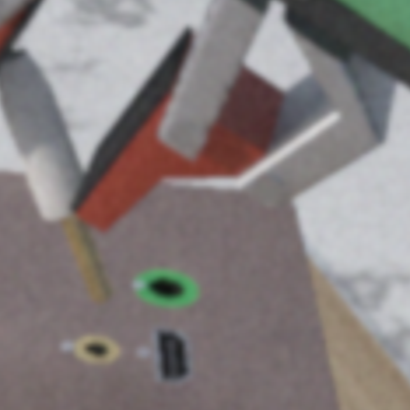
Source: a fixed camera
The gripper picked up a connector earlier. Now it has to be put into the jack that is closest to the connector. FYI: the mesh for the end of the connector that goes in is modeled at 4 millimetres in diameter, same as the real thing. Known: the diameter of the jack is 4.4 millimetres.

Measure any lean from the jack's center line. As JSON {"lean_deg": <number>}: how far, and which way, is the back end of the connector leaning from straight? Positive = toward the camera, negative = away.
{"lean_deg": -6}
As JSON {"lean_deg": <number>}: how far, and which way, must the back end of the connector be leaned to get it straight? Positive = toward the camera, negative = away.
{"lean_deg": 6}
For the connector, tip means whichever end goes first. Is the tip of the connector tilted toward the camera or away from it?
toward
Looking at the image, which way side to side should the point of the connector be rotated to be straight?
Left
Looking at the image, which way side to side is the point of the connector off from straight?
Right
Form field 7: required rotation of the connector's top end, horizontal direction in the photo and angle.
Right, 26°
